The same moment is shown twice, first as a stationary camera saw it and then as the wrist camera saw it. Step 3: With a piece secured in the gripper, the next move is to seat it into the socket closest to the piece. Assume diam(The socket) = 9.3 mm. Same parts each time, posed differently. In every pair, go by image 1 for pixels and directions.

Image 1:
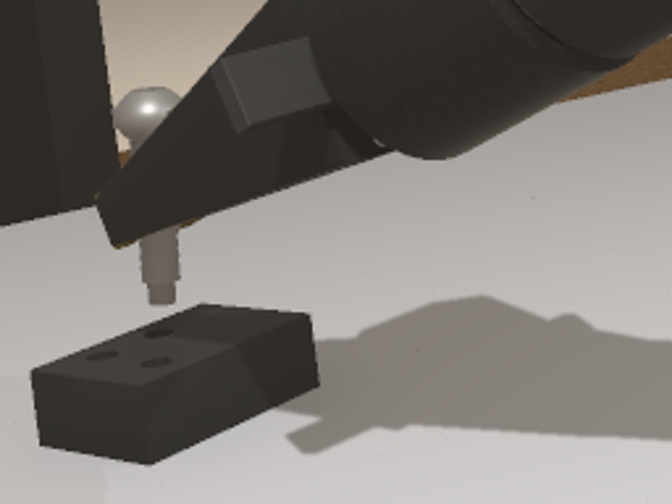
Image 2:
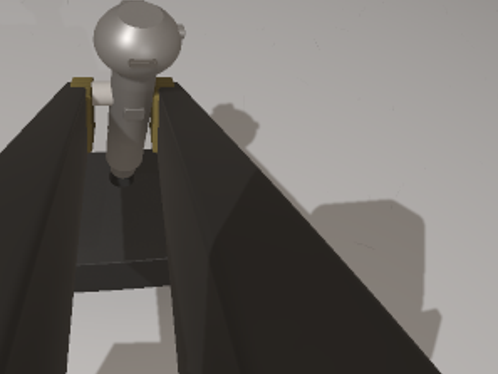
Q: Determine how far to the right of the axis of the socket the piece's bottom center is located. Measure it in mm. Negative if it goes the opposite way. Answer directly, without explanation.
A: 2
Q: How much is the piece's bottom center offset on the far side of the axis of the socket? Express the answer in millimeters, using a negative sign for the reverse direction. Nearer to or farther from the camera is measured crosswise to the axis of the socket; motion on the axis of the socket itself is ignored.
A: -3
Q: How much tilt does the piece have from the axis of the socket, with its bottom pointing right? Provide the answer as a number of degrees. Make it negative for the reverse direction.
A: -4

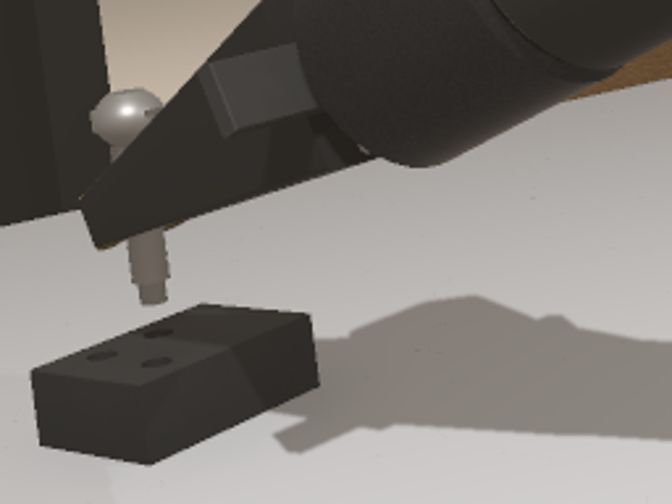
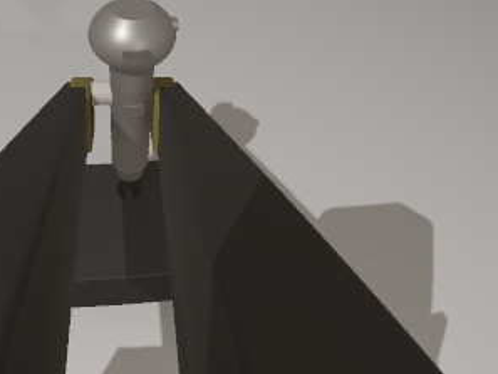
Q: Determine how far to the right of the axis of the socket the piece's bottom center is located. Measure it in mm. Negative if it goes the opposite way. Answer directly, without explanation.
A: 0
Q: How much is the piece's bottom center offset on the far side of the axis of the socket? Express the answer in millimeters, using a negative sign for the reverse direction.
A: 0
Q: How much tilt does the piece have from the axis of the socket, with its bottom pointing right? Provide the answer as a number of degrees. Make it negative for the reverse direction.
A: 0

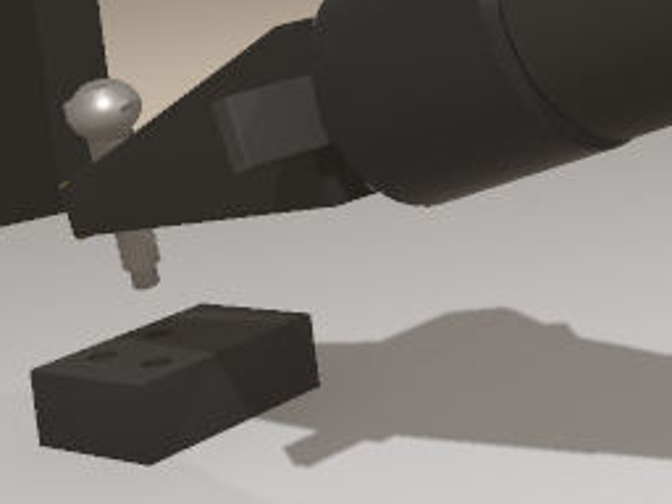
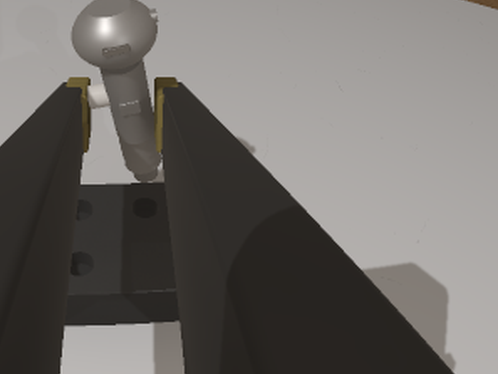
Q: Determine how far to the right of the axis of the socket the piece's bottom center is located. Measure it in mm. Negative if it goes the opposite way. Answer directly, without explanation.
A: -1
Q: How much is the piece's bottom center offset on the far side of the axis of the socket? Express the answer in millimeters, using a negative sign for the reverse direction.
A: 2
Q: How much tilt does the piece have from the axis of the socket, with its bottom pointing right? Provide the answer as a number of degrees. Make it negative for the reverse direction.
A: 6

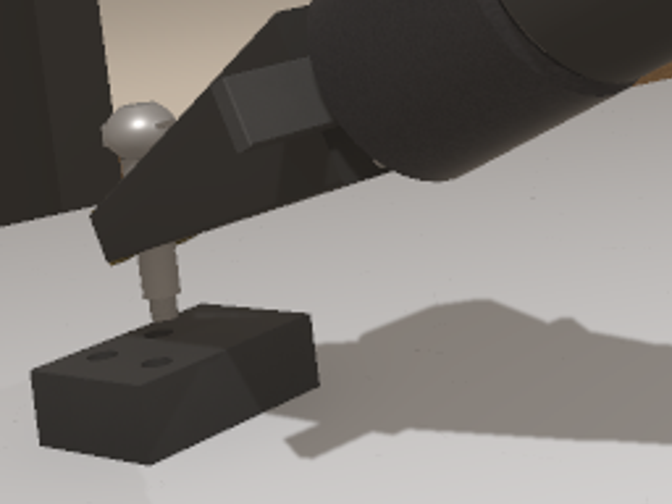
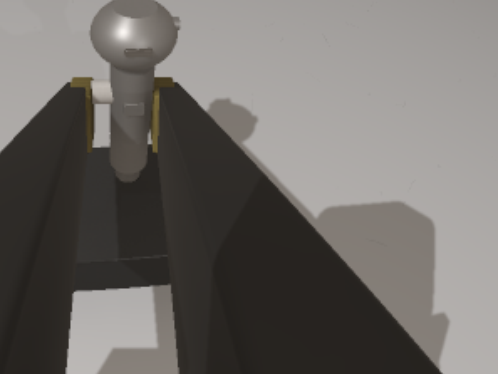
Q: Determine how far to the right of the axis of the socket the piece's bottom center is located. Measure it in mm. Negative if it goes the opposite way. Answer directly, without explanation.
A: 3
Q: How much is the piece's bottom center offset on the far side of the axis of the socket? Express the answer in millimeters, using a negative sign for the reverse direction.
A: -4
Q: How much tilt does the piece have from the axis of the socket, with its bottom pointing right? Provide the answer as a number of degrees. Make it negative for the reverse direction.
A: 0

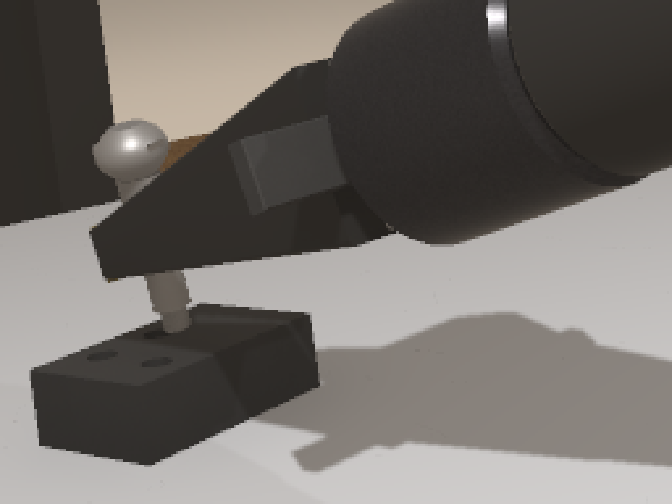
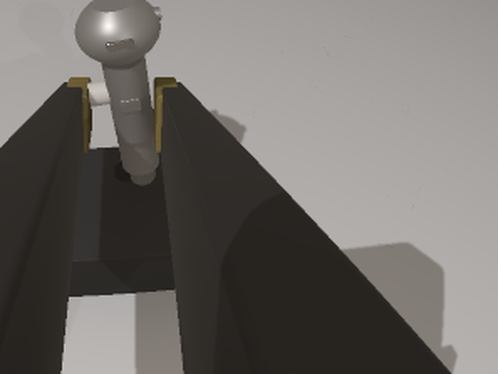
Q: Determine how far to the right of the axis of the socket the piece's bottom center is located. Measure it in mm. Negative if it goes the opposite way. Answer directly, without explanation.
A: 6
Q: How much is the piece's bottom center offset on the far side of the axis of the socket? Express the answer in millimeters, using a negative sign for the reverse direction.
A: 1
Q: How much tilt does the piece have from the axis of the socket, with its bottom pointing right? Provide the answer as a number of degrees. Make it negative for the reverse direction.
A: 7
